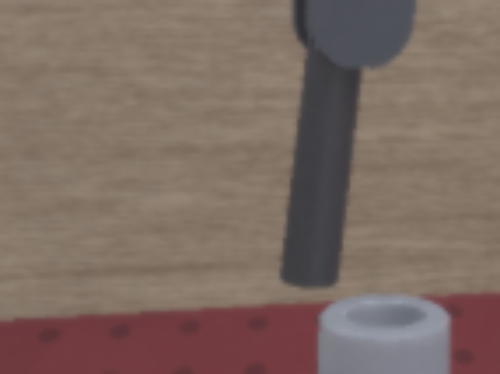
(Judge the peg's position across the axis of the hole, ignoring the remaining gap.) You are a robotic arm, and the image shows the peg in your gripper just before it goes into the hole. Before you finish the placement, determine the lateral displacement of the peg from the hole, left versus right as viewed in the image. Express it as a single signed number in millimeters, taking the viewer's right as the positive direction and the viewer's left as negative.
-7.9 mm

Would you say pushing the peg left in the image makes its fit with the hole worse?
Yes

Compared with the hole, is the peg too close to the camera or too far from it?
Too far

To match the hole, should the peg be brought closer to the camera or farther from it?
Closer

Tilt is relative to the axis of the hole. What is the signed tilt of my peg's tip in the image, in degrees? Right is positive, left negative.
-5°

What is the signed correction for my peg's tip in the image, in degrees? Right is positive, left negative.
5°
